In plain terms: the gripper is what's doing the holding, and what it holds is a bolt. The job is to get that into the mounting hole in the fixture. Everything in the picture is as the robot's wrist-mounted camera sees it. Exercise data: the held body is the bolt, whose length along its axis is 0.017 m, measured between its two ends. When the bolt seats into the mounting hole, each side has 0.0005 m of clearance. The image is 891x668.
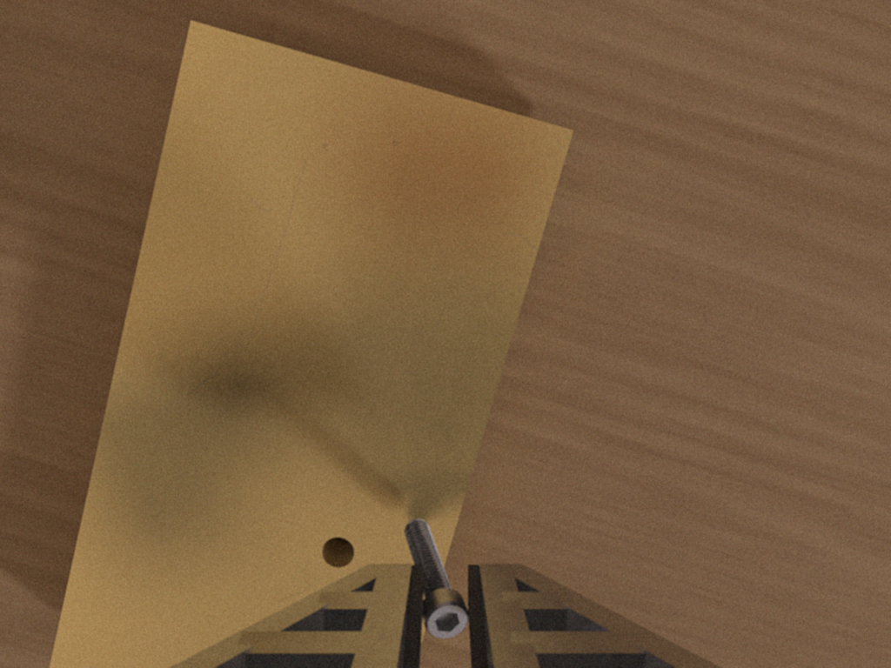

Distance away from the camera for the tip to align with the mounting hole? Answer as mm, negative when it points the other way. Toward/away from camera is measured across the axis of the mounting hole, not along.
5.9
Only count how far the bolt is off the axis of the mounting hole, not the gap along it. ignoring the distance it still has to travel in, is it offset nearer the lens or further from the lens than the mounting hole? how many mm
nearer the lens, 5.9 mm
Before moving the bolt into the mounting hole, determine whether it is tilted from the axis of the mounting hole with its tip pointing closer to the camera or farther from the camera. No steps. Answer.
Closer
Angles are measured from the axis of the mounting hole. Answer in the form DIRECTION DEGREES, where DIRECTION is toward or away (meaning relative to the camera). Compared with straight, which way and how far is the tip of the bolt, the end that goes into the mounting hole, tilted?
toward 9.3
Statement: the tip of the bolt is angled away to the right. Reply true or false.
false
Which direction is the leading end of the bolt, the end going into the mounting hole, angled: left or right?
left
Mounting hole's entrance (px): x=338, y=552
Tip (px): x=416, y=528
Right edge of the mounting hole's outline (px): x=354, y=555
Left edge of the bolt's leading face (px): x=403, y=528
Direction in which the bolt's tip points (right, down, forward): [-0.22, -0.36, 0.91]
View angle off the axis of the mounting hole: 24.8°
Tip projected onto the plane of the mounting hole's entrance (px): x=416, y=520
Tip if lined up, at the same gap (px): x=335, y=561
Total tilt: 17.3°
